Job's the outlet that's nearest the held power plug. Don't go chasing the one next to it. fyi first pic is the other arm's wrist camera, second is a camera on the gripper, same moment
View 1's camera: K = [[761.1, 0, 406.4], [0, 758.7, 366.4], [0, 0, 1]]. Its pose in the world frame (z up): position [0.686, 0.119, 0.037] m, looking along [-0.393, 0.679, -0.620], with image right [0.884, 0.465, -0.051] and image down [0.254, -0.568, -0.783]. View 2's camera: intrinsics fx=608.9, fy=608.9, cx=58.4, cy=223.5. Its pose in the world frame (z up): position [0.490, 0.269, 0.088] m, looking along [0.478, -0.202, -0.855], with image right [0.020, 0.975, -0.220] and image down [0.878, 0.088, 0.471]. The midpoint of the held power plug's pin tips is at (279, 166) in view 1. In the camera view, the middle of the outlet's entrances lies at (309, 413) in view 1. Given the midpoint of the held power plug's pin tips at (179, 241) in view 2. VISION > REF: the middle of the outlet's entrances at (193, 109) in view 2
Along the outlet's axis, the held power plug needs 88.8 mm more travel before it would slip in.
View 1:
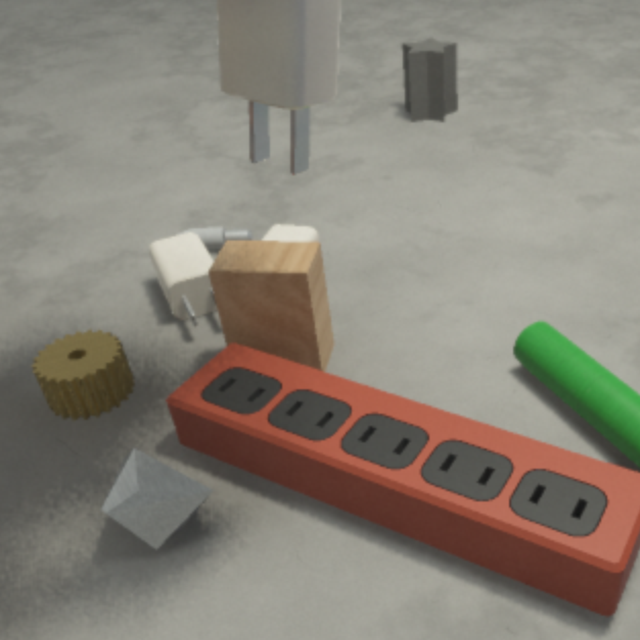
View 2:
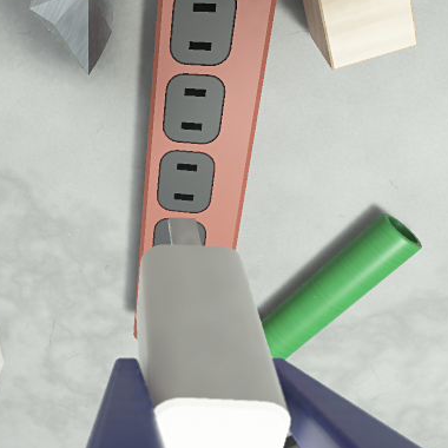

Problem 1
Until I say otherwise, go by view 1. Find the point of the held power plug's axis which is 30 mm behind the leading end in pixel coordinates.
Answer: (279, 44)

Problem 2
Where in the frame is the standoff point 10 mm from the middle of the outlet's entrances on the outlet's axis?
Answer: (305, 391)

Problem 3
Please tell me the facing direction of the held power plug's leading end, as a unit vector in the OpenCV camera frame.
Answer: [-0.09, 0.84, 0.54]

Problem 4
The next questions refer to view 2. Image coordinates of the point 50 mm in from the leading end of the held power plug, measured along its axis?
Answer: (205, 405)

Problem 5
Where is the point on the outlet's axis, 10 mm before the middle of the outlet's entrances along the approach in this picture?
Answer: (192, 118)

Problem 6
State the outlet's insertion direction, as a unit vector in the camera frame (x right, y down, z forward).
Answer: [0.22, -0.47, 0.85]

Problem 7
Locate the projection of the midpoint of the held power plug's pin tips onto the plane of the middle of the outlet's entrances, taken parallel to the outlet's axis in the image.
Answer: (191, 121)

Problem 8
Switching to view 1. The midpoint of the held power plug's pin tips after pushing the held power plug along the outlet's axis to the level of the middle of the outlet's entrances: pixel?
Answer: (320, 418)

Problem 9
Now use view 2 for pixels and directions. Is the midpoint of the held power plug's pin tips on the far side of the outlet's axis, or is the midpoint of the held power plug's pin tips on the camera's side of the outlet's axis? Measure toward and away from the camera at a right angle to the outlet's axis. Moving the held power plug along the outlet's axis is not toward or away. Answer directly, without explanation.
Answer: far side

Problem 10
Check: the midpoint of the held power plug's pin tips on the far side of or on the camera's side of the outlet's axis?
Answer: far side

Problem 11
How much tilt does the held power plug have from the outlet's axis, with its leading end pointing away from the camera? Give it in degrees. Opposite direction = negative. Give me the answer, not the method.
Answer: -5

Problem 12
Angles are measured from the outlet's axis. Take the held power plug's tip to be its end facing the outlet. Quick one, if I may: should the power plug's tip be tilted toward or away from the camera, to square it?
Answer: Away

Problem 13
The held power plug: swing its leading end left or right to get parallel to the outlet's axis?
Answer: right

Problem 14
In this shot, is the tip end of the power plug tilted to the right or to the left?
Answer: It's tilted to the left.
